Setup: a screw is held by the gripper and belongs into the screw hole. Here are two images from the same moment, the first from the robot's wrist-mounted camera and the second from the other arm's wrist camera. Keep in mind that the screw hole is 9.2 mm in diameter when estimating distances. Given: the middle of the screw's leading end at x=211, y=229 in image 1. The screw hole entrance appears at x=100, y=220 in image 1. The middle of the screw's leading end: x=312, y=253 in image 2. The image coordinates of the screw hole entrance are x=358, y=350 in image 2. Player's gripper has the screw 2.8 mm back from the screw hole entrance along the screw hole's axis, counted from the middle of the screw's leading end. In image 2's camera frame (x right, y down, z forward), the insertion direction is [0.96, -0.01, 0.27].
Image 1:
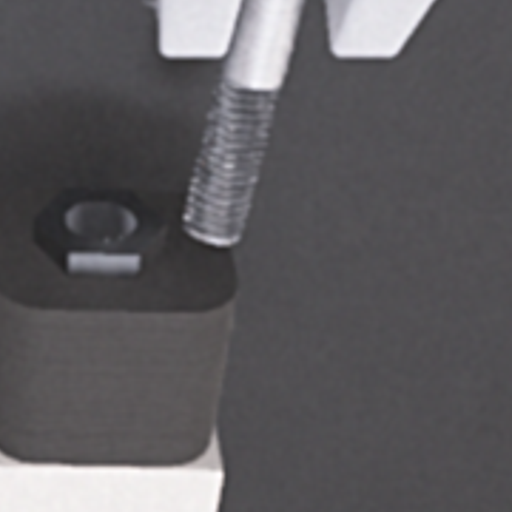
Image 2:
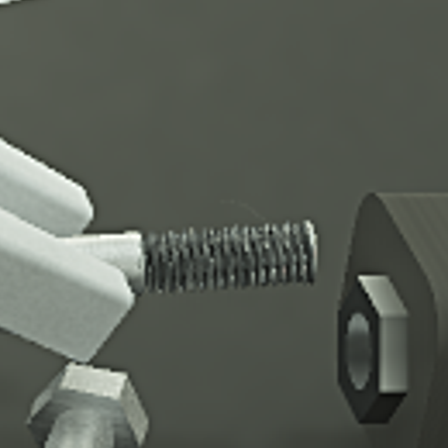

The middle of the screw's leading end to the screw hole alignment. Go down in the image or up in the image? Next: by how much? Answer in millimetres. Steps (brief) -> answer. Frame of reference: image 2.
Tip at x=312, y=253, screw hole at x=358, y=350
Gap along the axis ≈ 2.8 mm
Pushed straight in, it lands at x=333, y=252
Its miss has a component of 98.0 px up in the image
Scale that way ≈ 8.18 px/mm
Offset = 98.0 / 8.18 = 12.0 mm
So: Down, 12.0 mm
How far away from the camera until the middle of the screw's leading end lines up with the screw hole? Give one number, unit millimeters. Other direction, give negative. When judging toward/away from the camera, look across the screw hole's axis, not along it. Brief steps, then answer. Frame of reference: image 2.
Image 2: tip at x=312, y=253, screw hole at x=358, y=350
Image 1: tip at x=211, y=229, screw hole at x=100, y=220
Let g be the gap along the axis, d the offset away from image 2's camera, and s the offset downward in image 2
s ≈ -12.0 mm
In image 2 it looks 5.5 mm out along the axis: 0.94 g + 0.33 d + 0.01 s = 5.5
In image 1 it looks 14.4 mm across the axis (right is positive): 0.78 d - 0.62 s = 14.4
Solving: g = 2.8 mm, d = 8.9 mm
So: -8.9
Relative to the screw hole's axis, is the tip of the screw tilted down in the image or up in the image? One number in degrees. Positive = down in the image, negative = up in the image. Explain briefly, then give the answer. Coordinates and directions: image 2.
Tip at x=312, y=253
20 mm back along its center line: x=151, y=263
If it were straight, that would be at x=155, y=254
The difference has a component of 8.7 px down in the image
At about 8.18 px/mm, that's 8.7 / 8.18 = 1.1 mm
Its back end leans asin(1.1 / 20) = 3° that way, so its tip points up in the image
So: -3
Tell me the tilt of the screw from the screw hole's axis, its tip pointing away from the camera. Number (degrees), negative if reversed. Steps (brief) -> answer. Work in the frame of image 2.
If it were straight, the screw would be seen about 72° from end-on
It's seen about 82° from end-on
Its back end leans 82 - 72 = 10° farther from the camera, so its tip points closer to the camera
So: -10
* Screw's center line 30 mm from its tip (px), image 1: x=268, y=8
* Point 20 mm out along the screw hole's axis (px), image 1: x=112, y=89
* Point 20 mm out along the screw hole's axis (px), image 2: x=199, y=353
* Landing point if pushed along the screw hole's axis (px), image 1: x=209, y=247
